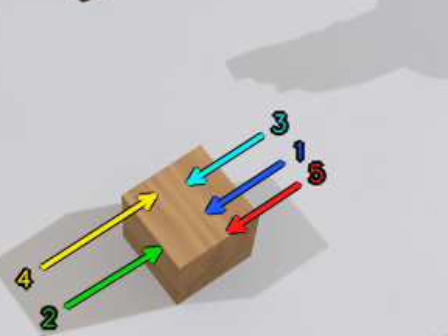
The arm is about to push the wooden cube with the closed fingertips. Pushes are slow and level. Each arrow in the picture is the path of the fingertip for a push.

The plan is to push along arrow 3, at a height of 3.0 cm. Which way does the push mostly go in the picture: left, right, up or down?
left

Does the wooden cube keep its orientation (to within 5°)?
No.
